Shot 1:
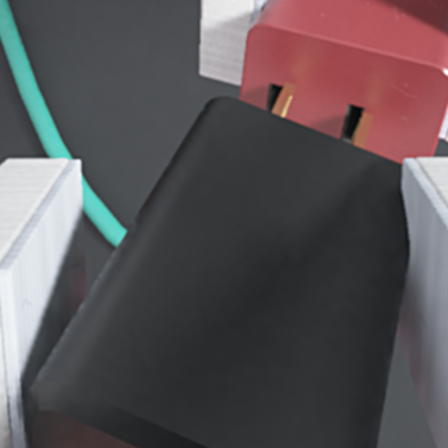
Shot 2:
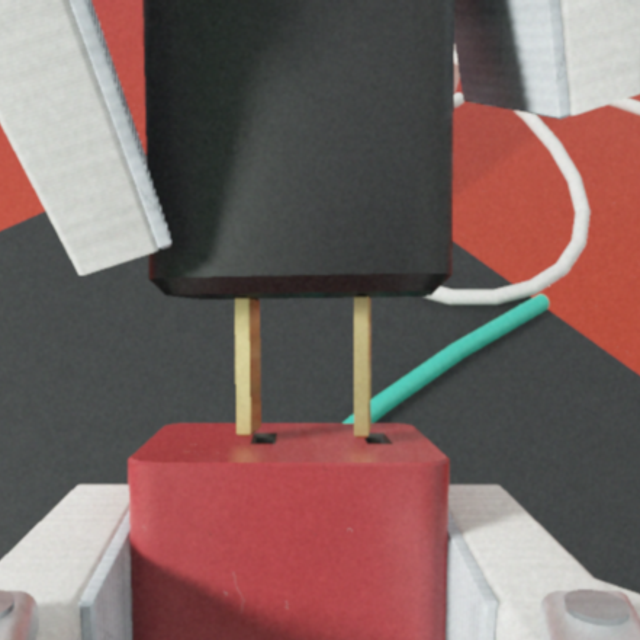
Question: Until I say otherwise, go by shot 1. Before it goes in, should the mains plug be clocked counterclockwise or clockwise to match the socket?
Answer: counterclockwise
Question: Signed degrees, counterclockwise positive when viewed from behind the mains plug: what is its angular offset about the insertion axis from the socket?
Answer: -9
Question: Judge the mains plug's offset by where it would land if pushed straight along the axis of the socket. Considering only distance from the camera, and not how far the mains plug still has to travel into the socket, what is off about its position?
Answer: It is too close to the camera
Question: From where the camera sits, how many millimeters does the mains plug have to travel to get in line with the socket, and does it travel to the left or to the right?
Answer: 1 mm, to the left
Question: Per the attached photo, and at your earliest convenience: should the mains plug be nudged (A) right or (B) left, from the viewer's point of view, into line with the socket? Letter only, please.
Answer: B
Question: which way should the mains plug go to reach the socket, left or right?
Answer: left
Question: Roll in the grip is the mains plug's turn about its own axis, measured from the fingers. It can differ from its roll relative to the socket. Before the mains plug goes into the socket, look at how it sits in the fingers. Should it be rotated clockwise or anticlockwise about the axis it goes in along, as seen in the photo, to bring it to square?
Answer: It should be rotated anticlockwise.
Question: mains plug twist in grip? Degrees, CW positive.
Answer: +14°
